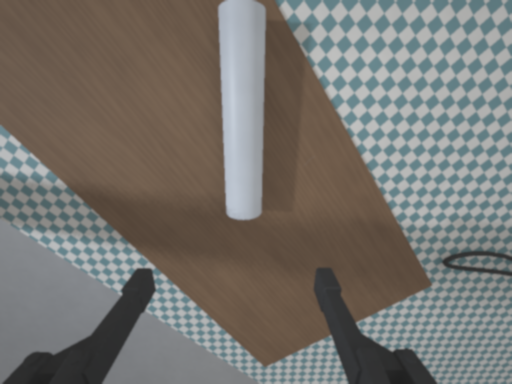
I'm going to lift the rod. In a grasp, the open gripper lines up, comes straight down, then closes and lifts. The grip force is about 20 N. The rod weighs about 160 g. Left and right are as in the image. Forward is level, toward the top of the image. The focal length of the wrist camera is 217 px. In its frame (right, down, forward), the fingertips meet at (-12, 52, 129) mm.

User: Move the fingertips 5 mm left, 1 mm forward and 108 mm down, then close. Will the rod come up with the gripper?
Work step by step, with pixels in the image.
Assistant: Open fingertips: (192, 204) and (282, 205)
Their height above the table: 15 mm
Way in: clear.
The fingers overlap it by 22 mm from their tips.
Width at the pads: 36 mm
Once gripped, the pads press on it head-on.
Weight: about 160 g
Center of mass: (243, 126), 83 mm horizontally from the middle of where it's gripped
The pads can hold that.
Answer: Yes

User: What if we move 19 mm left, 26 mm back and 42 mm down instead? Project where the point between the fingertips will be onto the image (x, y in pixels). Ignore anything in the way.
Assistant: (216, 267)

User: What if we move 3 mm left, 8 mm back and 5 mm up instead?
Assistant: (230, 295)

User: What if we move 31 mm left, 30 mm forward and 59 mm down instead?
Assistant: (200, 196)

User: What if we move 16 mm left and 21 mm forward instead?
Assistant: (205, 249)

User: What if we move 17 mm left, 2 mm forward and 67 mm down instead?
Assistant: (220, 222)

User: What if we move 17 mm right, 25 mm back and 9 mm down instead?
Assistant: (262, 298)

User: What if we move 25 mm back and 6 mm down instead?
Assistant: (236, 303)

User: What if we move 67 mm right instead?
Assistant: (347, 277)
